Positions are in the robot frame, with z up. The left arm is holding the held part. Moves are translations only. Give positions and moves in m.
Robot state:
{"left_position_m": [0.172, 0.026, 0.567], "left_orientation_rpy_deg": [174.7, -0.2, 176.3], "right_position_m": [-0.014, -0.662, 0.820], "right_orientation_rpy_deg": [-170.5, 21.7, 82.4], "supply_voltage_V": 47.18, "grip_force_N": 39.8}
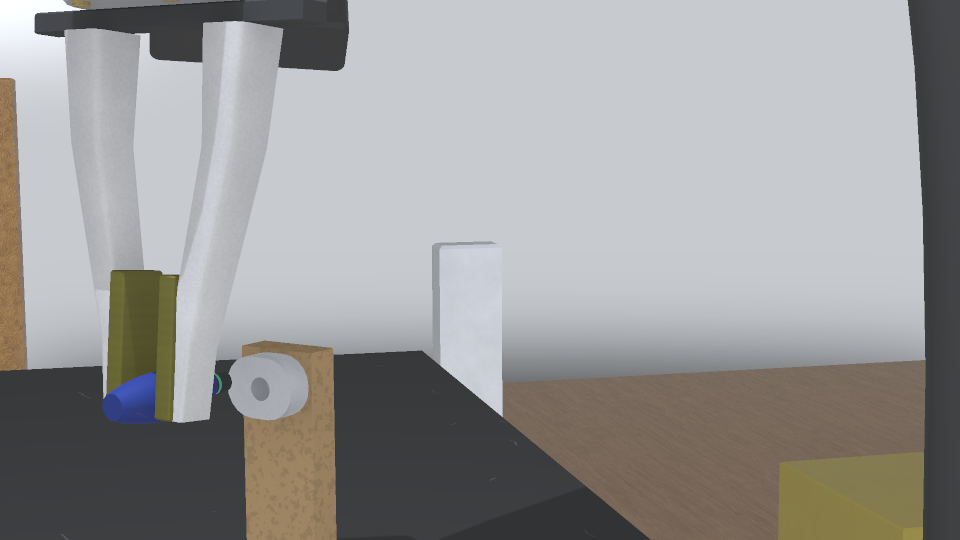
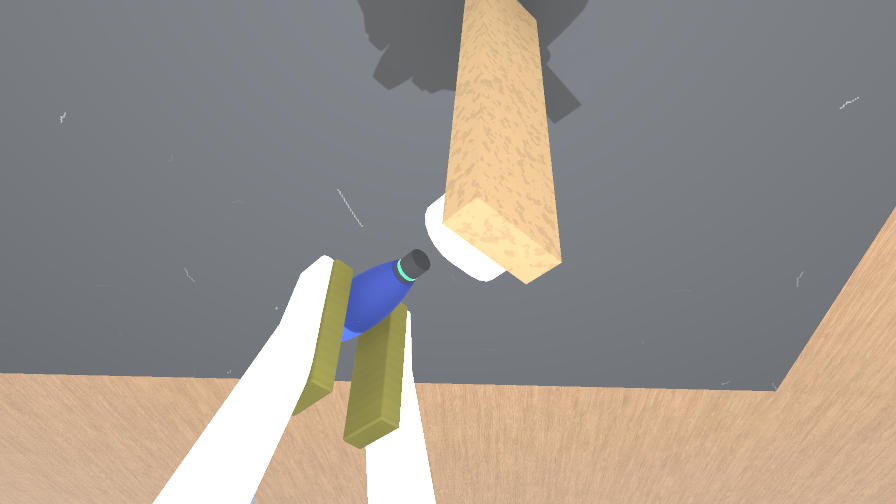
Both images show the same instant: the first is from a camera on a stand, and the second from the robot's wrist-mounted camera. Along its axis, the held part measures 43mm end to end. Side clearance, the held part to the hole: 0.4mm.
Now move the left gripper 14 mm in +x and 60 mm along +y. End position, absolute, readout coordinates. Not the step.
[0.186, 0.086, 0.567]
